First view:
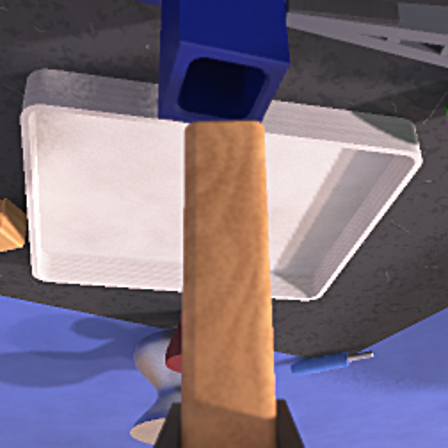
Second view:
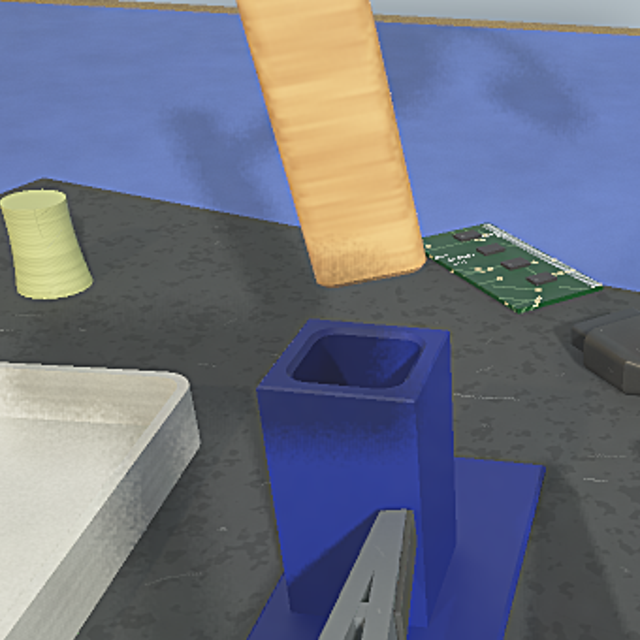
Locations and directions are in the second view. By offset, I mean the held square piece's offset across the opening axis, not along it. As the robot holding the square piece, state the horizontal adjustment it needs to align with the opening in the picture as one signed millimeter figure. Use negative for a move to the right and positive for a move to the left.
+3.4 mm

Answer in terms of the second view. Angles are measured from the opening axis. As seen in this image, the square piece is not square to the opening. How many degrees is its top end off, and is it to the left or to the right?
9 degrees, to the left

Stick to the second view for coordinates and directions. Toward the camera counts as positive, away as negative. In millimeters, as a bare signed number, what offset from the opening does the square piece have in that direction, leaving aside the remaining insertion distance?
0.8

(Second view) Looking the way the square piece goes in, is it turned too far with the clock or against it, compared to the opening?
Against it

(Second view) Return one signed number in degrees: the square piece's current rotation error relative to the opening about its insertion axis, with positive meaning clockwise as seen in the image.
-18

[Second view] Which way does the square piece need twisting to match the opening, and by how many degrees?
Clockwise, 18°
